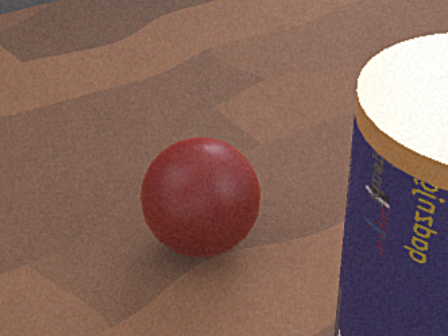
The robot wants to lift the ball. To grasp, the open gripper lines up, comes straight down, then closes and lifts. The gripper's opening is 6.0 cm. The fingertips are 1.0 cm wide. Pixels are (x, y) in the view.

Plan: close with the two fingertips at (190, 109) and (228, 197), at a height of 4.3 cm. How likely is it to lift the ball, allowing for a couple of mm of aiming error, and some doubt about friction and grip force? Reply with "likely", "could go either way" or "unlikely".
unlikely
